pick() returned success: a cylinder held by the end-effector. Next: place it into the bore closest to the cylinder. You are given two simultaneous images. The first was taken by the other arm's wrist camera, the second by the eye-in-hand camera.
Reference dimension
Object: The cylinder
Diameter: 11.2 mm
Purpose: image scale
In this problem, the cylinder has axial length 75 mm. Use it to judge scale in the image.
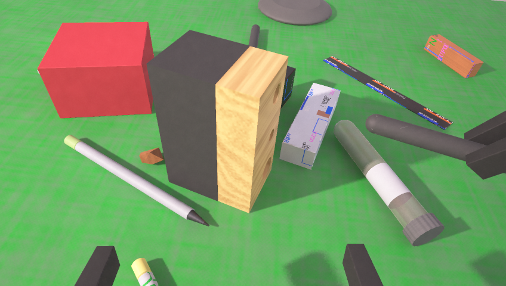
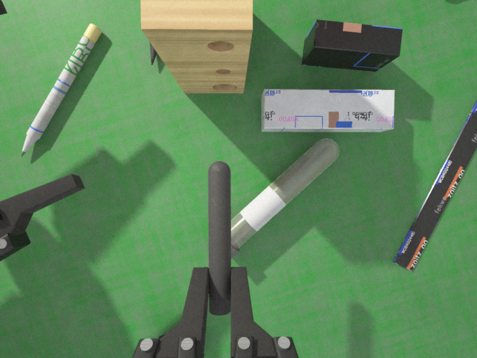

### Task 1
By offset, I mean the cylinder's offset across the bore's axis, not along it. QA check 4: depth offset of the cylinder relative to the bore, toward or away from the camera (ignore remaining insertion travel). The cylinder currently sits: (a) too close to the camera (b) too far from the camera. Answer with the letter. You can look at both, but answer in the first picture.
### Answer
a
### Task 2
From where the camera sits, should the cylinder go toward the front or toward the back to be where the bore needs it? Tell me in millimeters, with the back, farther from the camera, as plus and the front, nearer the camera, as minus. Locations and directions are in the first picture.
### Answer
+0.9 mm
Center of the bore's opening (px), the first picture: (277, 93)
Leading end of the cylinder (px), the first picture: (365, 120)
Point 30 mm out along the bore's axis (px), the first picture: (324, 107)
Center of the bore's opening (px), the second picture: (220, 47)
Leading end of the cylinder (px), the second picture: (219, 161)
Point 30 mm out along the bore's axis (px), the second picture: (221, 110)
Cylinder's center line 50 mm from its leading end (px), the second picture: (219, 261)
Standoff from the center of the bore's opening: 54.6 mm
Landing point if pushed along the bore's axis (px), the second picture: (218, 47)
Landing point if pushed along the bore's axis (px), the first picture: (276, 94)
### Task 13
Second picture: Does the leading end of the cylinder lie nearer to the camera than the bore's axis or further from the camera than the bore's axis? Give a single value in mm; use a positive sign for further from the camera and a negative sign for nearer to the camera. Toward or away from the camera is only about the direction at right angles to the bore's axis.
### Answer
-0.1
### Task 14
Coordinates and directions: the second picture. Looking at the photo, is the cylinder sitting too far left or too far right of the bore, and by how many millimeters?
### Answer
Too far left, 1.0 mm
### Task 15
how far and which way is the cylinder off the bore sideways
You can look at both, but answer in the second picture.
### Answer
1.0 mm left
